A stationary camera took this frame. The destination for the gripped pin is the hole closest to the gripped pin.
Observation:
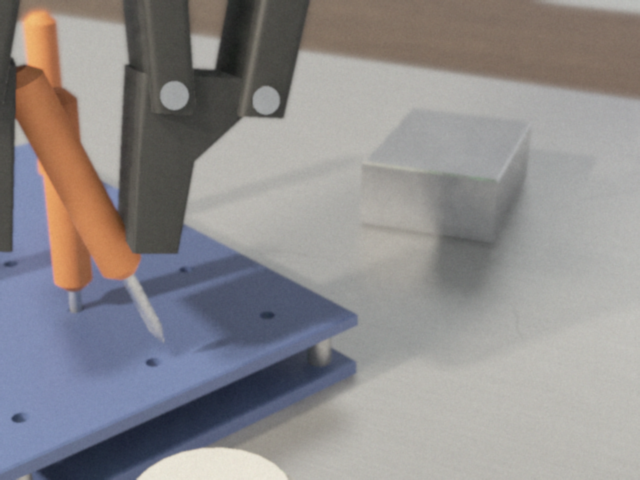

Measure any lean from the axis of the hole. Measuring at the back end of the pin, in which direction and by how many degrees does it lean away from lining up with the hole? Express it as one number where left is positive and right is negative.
+21°
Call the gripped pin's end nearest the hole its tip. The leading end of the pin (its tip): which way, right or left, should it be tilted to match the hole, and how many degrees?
Left, 21°
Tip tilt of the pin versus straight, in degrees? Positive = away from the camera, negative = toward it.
+3°
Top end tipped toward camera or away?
toward
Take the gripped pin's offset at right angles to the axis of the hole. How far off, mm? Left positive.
-2.0 mm
